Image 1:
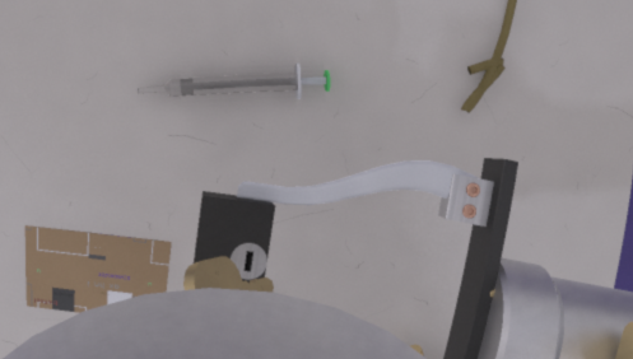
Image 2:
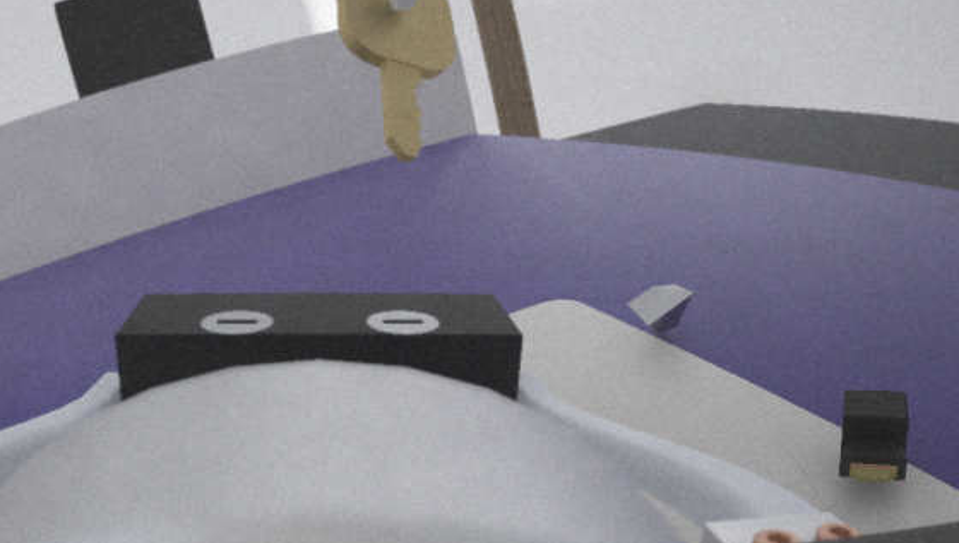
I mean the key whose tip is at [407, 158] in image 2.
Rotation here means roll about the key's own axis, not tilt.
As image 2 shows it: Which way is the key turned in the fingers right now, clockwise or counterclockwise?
Clockwise
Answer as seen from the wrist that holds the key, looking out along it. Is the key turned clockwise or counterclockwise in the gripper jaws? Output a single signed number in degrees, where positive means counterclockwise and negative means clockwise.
17.2
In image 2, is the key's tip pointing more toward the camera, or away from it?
Toward
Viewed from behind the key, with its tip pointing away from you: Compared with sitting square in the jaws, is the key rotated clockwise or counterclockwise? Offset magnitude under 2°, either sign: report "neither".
Counterclockwise
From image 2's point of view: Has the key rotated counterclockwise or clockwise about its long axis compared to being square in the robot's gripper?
Clockwise
